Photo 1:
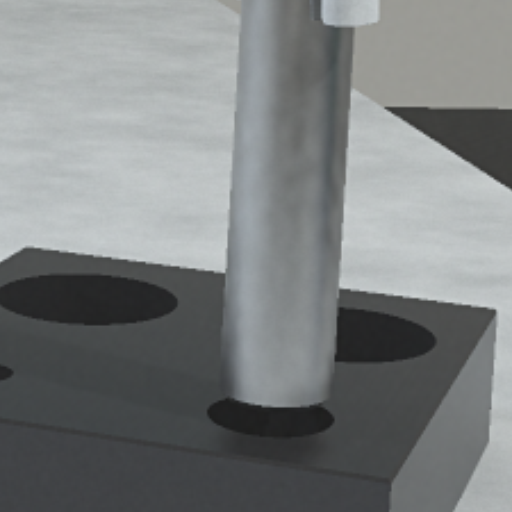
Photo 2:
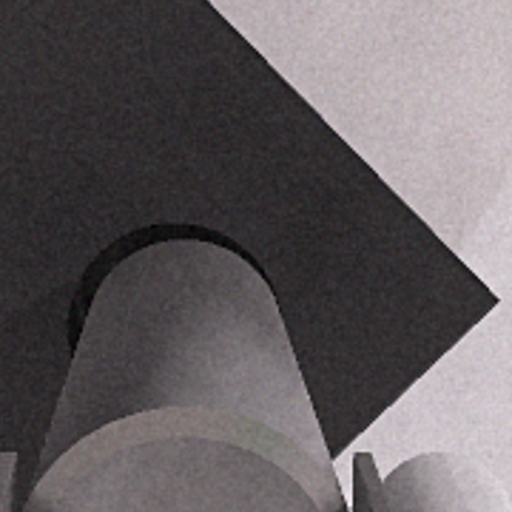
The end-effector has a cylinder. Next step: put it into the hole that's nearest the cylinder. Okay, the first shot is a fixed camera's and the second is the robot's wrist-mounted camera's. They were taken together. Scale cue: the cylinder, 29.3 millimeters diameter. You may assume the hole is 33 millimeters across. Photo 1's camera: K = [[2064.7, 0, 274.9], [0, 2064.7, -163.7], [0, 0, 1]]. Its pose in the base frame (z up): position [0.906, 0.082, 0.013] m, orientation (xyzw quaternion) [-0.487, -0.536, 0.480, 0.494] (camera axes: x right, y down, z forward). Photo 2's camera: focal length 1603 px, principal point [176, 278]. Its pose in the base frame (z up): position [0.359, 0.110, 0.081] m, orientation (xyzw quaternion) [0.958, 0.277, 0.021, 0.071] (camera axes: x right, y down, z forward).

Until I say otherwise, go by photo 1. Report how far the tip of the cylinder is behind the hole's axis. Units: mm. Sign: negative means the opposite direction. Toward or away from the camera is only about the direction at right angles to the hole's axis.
-1.1
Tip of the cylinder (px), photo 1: [275, 396]
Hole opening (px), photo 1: [270, 415]
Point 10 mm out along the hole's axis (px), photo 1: [273, 377]
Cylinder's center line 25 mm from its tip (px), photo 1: [281, 300]
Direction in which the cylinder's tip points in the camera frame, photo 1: [-0.06, 1.00, 0.05]
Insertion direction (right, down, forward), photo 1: [-0.06, 1.00, 0.05]
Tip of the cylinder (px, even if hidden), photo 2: [183, 334]
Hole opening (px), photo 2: [174, 329]
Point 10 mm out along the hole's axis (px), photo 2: [174, 341]
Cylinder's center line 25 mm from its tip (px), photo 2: [184, 368]
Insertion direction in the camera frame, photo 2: [0.00, -0.15, 0.99]
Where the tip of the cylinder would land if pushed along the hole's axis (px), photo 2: [183, 328]
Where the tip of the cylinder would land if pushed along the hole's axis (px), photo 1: [274, 417]

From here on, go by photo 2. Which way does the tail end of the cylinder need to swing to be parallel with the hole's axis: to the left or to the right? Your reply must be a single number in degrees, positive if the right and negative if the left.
0
